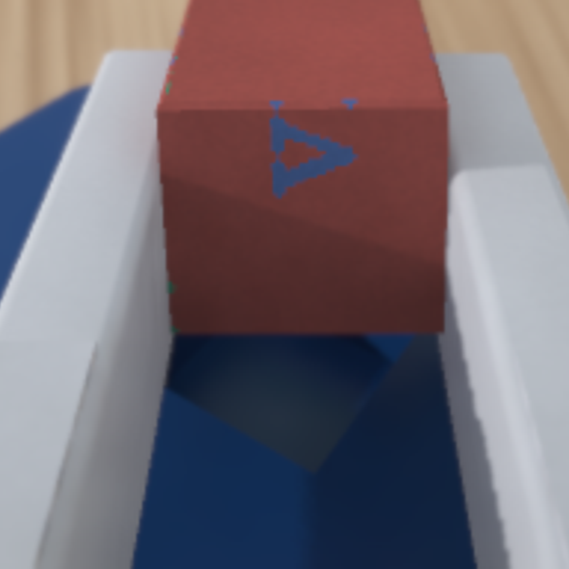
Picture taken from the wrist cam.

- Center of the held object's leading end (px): (307, 249)
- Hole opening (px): (277, 329)
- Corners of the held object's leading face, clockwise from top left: (205, 182), (411, 181), (437, 333), (178, 334)
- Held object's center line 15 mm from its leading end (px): (304, 110)
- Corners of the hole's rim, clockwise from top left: (109, 355), (251, 225), (436, 305), (314, 474)
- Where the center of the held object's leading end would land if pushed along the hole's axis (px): (308, 344)
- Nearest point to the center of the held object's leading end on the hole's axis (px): (276, 235)
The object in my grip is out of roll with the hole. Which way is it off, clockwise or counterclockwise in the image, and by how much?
Counterclockwise, by 33°.
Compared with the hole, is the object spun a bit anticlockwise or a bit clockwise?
anticlockwise
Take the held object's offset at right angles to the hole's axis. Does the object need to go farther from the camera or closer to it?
Farther from the camera, by 2 mm.
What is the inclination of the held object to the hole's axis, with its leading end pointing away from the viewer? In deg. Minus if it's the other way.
-1
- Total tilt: 1°
